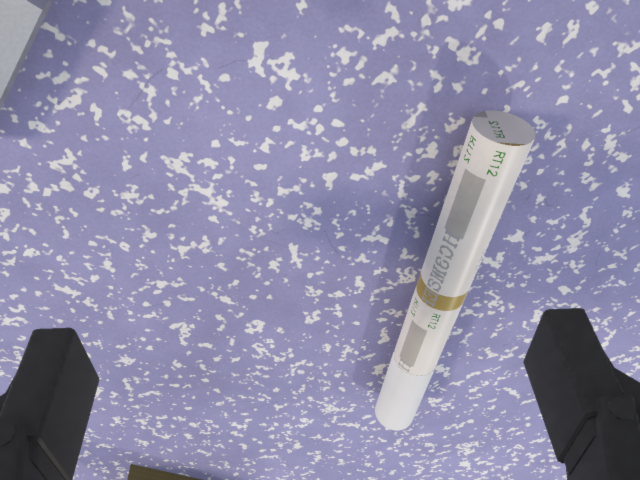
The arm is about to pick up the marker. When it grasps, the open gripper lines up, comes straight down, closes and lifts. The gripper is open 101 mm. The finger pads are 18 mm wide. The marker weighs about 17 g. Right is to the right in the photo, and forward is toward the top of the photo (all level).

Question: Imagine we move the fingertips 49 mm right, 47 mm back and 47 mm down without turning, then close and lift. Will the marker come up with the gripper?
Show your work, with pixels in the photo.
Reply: Open fingertips: (304, 315) and (595, 304)
Their height above the table: 6 mm
Way in: clear.
The fingers overlap it by 10 mm from their tips.
Width at the pads: 17 mm
Once gripped, the pads press on it head-on.
Weight: about 17 g
Center of mass: (434, 306), 5 mm horizontally from the middle of where it's gripped
The pads can hold that.
Answer: Yes.
